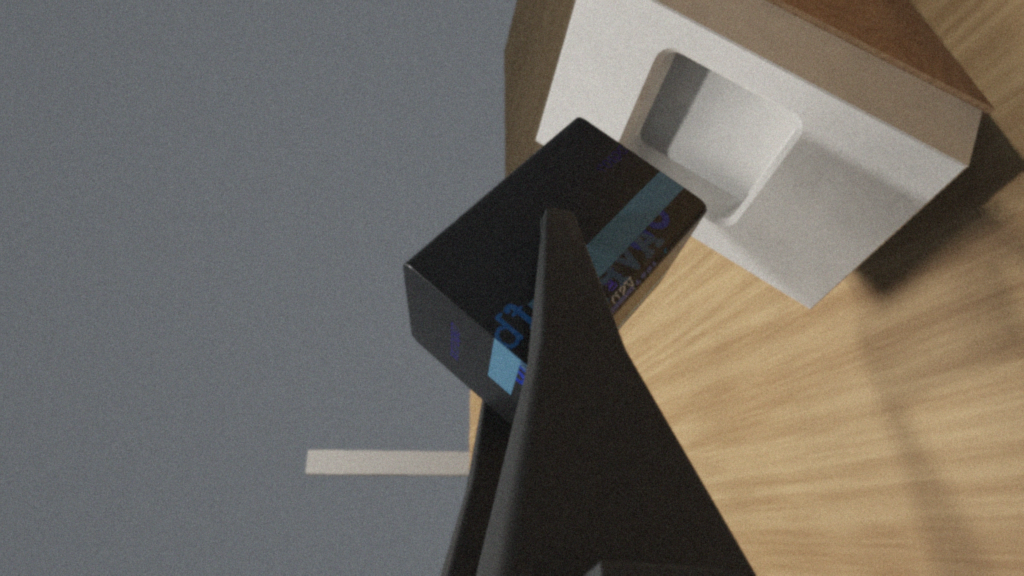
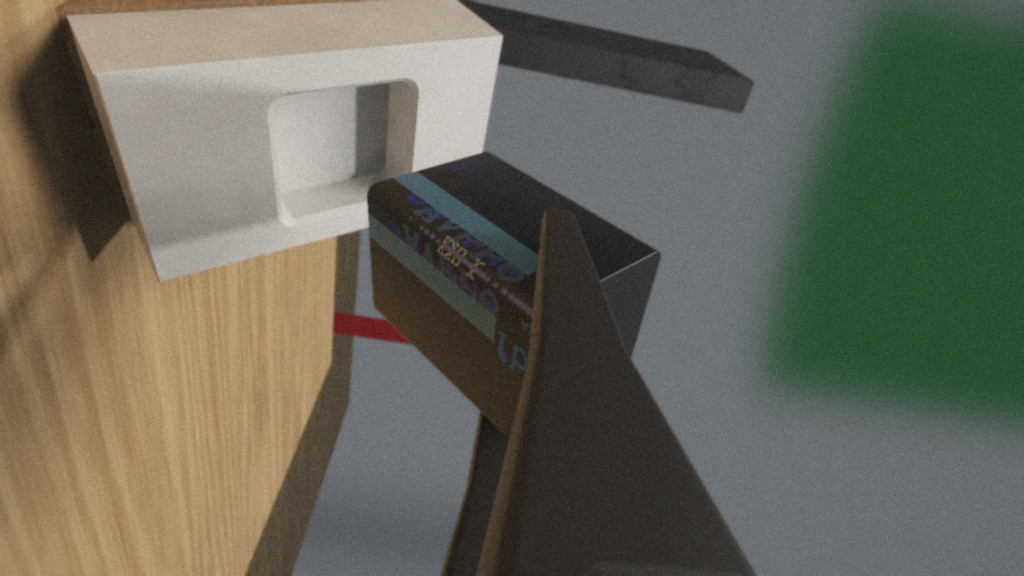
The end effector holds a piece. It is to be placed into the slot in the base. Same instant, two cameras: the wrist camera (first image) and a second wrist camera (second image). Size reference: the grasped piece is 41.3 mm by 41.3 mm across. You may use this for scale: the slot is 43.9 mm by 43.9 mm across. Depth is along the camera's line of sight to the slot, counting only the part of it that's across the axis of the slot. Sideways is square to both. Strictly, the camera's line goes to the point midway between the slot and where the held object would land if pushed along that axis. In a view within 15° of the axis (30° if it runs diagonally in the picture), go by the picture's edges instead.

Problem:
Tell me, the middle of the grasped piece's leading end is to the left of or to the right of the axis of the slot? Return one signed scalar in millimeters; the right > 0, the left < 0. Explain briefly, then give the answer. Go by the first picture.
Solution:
Leading end at (619, 206), slot at (698, 143)
Gap along the axis ≈ 43.4 mm
Pushed straight in, it lands at (681, 134)
Its miss has a component of 18.6 px to the left
Scale that way ≈ 3.16 px/mm
Offset = 18.6 / 3.16 = 5.9 mm
Final answer: -5.9
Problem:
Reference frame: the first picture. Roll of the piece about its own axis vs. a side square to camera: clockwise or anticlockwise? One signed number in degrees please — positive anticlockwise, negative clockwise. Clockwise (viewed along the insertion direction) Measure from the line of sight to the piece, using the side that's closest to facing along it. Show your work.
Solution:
Across its leading end, its midline runs from (562, 165) to (681, 251)
Square to the camera, that would run from (566, 154) to (673, 259)
So it's rolled about 14° anticlockwise
Final answer: +14
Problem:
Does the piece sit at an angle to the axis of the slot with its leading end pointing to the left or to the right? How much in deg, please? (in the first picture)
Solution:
4° right
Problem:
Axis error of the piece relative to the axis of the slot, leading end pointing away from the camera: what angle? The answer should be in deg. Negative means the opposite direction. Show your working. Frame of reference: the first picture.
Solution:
If it were straight, the piece would be seen about 43° from end-on
It's seen about 53° from end-on
Its tail end leans 53 - 43 = 10° further from the camera, so its leading end points nearer to the camera
Final answer: -10
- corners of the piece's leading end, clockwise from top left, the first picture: (576, 112), (711, 205), (657, 287), (551, 207)
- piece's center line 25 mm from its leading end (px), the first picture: (564, 262)
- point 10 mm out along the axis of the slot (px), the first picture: (685, 159)
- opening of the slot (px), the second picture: (348, 154)
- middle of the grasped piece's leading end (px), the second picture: (433, 231)
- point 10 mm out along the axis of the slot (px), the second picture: (362, 172)
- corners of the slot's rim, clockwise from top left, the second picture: (273, 100), (414, 82), (405, 195), (285, 224)
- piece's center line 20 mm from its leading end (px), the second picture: (476, 264)
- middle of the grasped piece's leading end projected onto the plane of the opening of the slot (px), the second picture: (366, 151)
